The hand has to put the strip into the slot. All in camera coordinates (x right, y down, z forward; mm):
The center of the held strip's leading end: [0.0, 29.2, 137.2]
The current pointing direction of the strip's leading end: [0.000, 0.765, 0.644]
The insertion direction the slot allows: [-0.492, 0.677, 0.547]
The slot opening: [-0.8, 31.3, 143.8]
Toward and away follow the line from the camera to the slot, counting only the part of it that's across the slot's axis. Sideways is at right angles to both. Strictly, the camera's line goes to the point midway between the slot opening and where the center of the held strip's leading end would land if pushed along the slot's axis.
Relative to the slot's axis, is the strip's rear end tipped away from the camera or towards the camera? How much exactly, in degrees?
Towards, 17°

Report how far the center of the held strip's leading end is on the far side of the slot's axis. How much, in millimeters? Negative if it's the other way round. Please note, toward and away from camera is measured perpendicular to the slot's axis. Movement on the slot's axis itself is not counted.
-4.3

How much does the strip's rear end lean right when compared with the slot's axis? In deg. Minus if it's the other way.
-24
